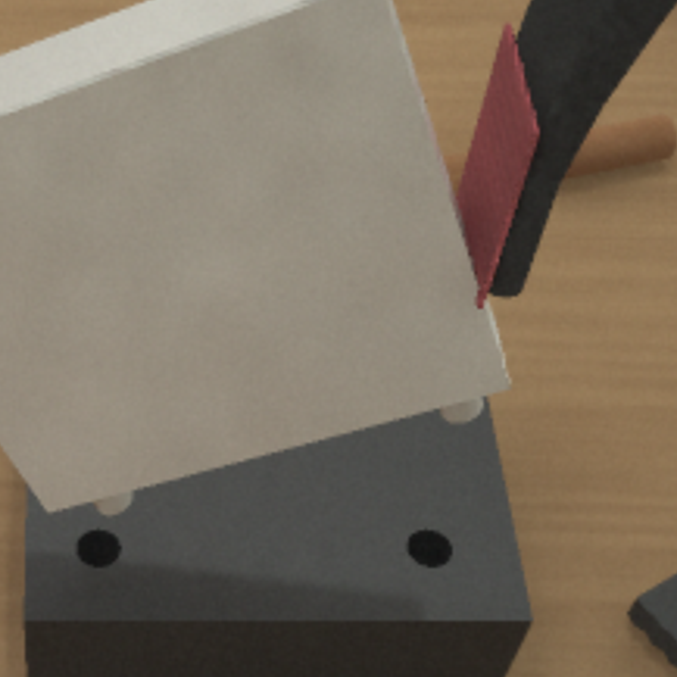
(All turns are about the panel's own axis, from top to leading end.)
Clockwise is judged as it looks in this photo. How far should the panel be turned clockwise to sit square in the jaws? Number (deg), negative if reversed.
-1
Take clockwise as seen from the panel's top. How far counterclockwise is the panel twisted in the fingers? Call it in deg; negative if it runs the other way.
-1
